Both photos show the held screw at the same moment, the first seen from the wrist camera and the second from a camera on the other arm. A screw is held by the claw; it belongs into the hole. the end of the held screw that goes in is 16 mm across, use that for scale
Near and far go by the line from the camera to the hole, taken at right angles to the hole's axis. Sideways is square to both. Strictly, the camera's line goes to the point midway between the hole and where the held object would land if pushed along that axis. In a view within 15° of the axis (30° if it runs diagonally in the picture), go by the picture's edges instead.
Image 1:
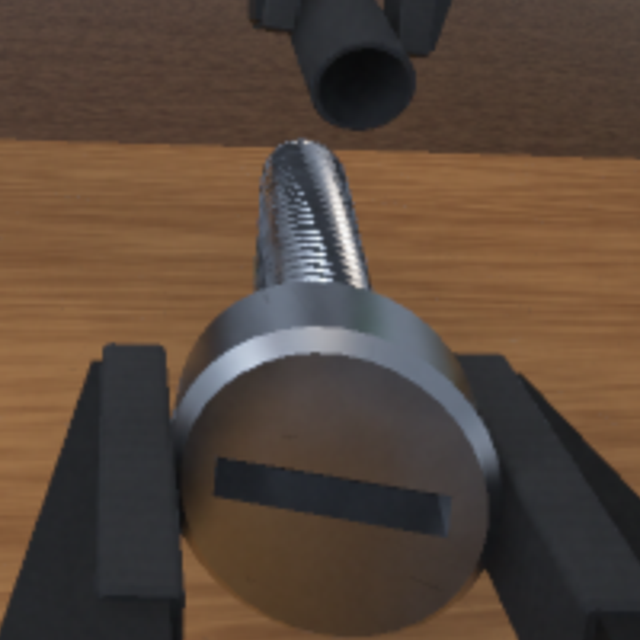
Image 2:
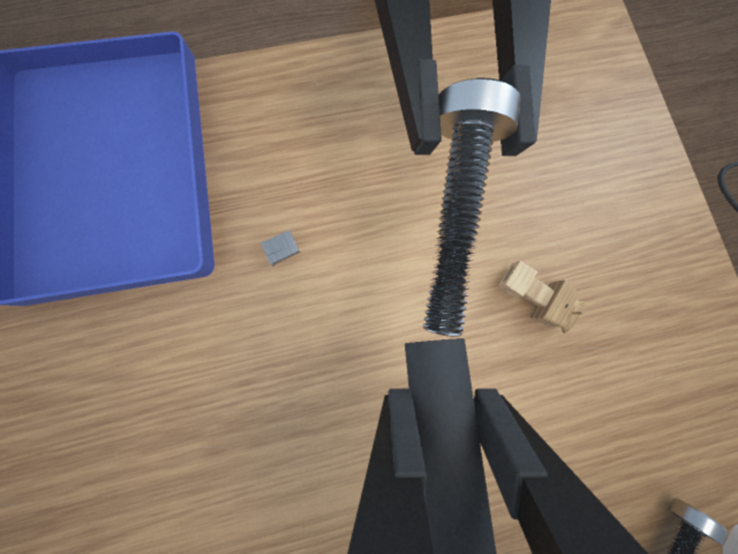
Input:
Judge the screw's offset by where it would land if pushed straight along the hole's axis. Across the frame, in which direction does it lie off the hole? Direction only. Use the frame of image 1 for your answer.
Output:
left
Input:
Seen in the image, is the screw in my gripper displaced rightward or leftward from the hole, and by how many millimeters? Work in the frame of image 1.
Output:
Leftward, 16.1 mm
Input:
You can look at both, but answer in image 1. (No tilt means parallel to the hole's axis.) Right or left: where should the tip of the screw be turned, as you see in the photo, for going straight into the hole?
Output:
left
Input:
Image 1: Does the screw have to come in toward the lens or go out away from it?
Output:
in
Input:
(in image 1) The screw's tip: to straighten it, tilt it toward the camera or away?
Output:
Toward, by 21°.
